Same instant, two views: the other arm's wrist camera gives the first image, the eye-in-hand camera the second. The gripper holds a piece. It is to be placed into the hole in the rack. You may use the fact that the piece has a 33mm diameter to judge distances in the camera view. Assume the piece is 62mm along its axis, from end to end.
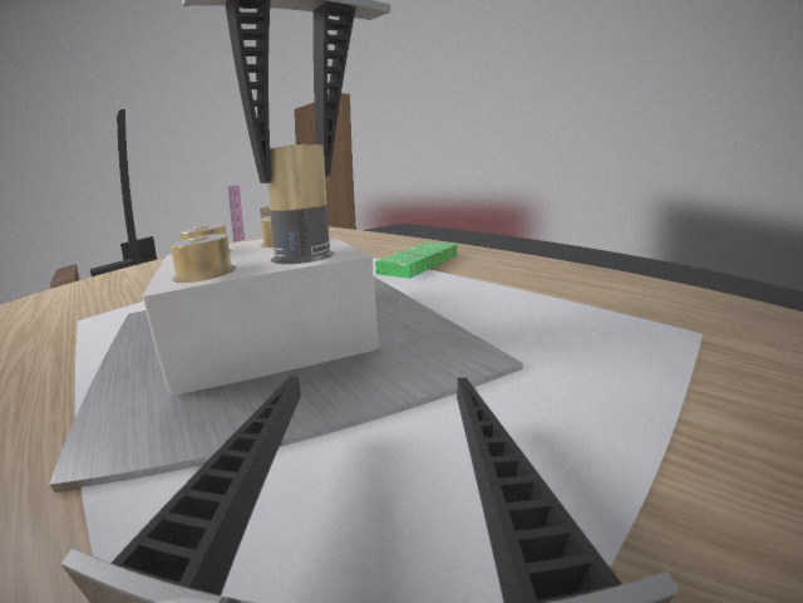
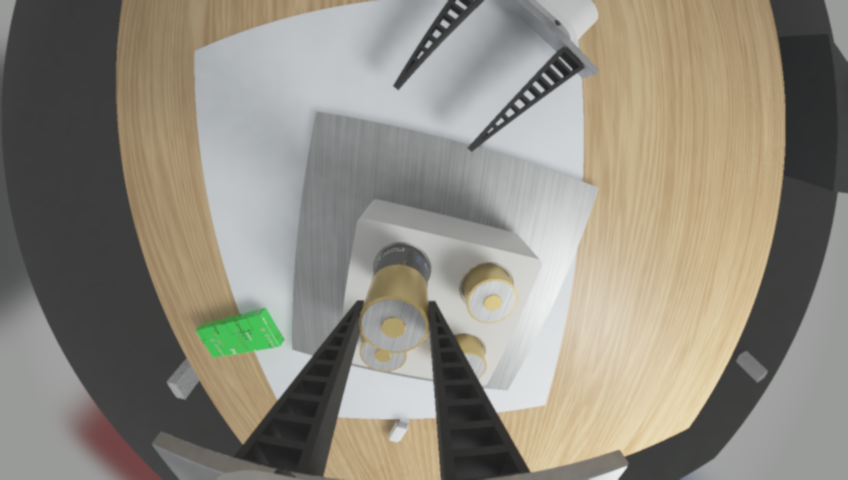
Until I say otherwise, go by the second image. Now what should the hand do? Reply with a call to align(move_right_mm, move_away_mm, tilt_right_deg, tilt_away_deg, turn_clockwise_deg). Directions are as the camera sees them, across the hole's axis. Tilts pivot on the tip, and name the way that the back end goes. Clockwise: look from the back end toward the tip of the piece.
align(0.0, 0.0, 0, 0, 0)
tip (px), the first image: (302, 252)
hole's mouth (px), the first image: (302, 256)
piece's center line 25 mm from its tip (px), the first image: (298, 209)
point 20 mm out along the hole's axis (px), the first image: (299, 222)
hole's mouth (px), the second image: (402, 269)
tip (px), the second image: (401, 270)
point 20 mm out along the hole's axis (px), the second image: (399, 283)
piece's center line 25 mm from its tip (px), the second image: (398, 289)
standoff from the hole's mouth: 2.1 mm
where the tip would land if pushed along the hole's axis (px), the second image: (402, 269)
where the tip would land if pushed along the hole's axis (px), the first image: (302, 256)
